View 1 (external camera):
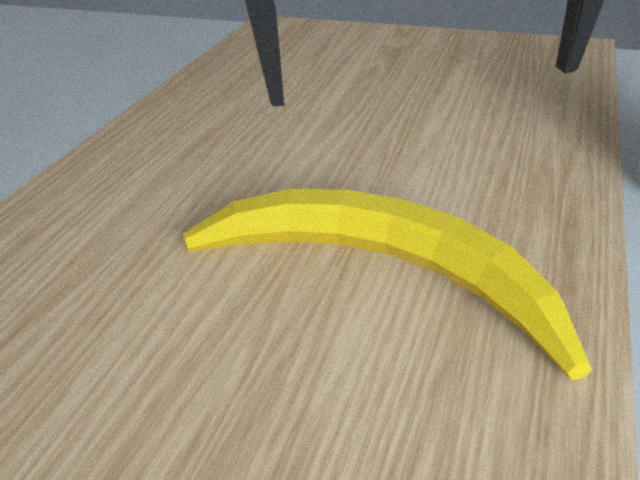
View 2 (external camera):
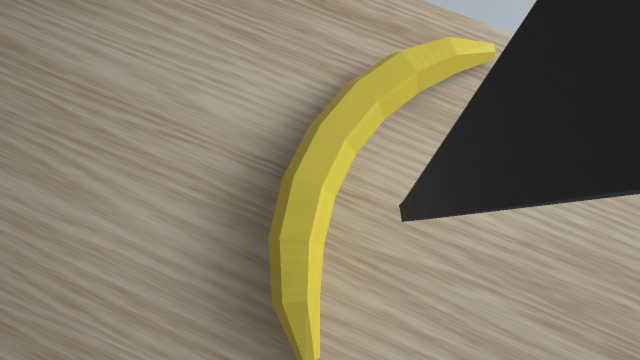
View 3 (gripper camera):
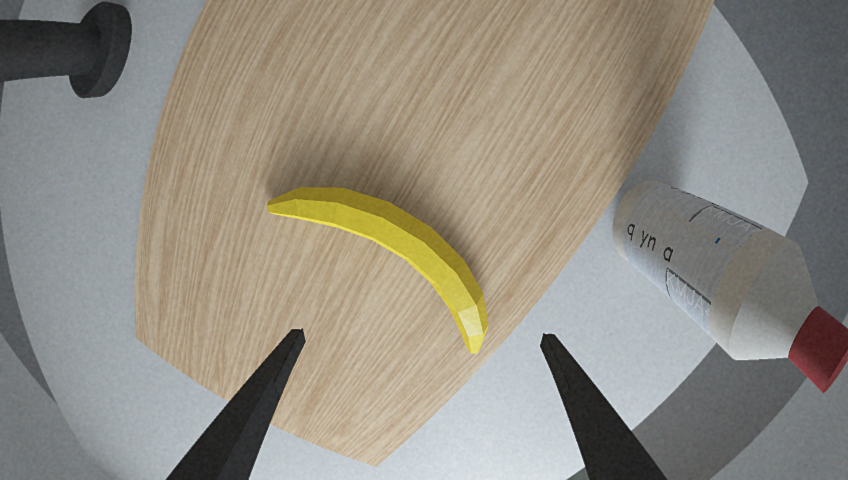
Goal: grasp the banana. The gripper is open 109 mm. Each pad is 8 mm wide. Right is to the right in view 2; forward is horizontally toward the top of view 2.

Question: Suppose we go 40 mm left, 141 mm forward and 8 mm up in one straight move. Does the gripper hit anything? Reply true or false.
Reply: true
